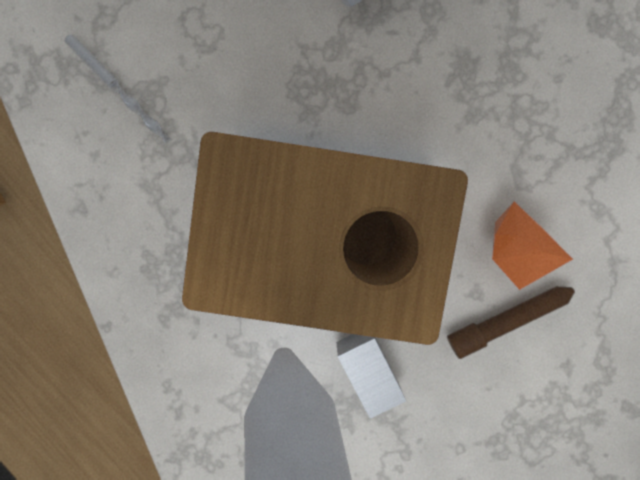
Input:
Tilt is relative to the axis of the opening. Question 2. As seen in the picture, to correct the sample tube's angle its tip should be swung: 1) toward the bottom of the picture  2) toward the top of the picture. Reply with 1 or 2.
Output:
1

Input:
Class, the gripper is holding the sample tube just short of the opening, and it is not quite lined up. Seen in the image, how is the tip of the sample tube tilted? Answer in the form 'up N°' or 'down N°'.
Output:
up 24°

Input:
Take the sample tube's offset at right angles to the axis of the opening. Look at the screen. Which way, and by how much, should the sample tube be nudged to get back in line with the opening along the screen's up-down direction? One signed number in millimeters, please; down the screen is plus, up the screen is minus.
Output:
-29 mm

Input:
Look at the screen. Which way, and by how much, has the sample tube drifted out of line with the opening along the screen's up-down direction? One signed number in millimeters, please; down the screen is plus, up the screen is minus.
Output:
+29 mm

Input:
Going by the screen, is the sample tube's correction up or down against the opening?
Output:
The correction is up on the screen.

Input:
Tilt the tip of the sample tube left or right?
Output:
Right

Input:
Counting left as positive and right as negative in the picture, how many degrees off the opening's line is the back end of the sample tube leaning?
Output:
-9°

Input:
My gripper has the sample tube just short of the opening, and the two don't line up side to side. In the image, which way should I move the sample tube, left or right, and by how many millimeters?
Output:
Right, 31 mm
